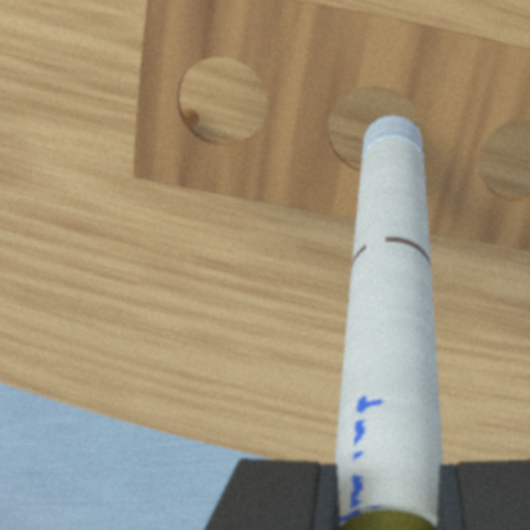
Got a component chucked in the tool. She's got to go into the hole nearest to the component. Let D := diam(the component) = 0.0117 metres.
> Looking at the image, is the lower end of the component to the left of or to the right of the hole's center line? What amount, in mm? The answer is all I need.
4 mm right
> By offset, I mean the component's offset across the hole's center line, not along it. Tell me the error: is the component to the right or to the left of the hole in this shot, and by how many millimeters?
To the right, 4 millimeters
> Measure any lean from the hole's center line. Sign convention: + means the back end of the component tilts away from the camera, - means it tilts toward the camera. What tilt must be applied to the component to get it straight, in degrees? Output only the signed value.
-5
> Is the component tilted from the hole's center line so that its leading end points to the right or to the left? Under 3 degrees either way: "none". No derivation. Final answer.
none
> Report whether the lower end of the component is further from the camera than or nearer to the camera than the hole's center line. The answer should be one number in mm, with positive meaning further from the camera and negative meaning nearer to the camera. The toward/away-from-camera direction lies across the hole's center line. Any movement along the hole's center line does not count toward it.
1
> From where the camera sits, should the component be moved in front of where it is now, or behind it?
in front
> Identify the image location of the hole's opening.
[374, 131]
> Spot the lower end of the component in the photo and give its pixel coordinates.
[393, 140]
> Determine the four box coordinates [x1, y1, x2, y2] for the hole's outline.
[327, 86, 421, 174]
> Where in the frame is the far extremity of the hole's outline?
[373, 174]
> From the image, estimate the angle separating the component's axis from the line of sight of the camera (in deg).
26
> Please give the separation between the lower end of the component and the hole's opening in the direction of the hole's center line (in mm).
3
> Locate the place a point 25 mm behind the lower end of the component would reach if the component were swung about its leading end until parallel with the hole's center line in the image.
[393, 192]
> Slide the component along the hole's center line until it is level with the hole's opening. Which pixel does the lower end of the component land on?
[393, 134]
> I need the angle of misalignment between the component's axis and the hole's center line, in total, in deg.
5
